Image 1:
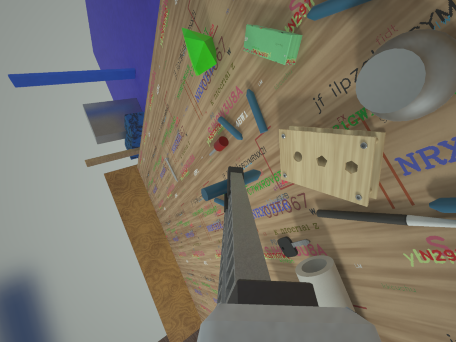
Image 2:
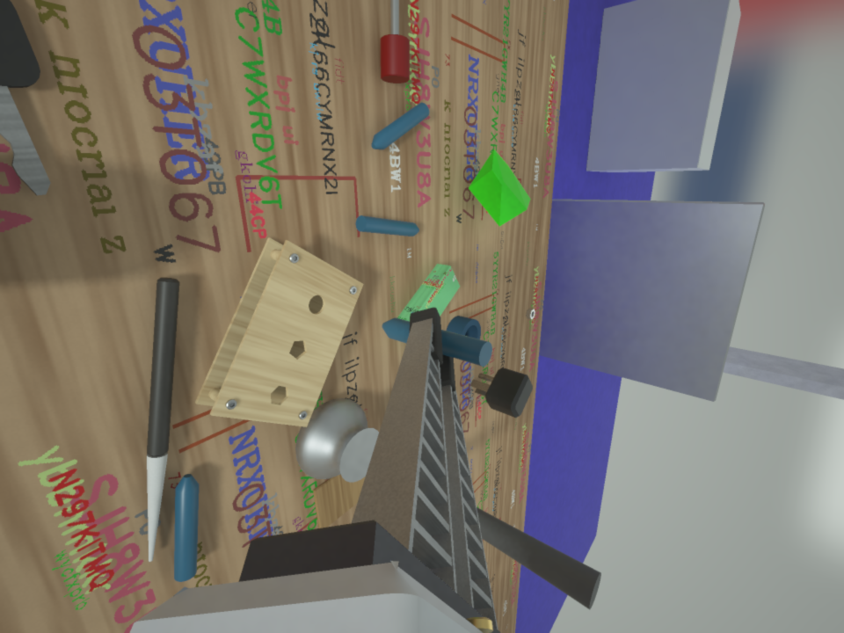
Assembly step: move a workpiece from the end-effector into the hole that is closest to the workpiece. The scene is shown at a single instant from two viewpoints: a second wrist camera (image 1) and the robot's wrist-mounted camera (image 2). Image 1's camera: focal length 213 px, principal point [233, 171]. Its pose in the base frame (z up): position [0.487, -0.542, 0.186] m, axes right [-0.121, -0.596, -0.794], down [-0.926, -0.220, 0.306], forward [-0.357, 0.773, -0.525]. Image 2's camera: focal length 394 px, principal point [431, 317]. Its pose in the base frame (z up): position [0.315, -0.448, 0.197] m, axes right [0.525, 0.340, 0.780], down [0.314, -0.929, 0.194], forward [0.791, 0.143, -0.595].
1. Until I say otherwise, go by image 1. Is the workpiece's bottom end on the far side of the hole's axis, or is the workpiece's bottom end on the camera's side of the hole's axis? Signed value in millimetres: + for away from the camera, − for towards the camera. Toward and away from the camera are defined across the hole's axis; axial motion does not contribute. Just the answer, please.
-0.6
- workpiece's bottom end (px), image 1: [259, 172]
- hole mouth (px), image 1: [297, 156]
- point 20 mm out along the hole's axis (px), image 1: [281, 163]
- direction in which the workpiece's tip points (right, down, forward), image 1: [0.80, -0.29, 0.52]
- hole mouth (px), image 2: [317, 304]
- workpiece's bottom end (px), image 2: [384, 325]
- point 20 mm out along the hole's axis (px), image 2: [345, 312]
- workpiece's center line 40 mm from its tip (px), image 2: [470, 349]
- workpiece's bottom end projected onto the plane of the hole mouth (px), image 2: [317, 306]
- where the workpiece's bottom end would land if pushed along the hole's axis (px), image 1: [298, 156]
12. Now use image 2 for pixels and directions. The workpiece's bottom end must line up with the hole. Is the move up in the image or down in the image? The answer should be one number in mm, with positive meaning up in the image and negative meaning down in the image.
0.6
